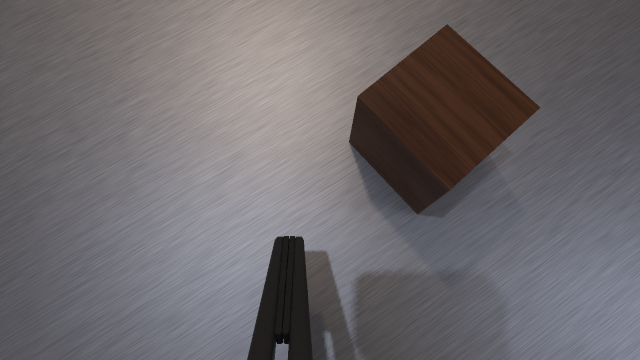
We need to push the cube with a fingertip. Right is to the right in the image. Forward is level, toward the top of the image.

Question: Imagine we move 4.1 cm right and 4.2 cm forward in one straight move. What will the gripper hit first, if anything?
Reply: The cube
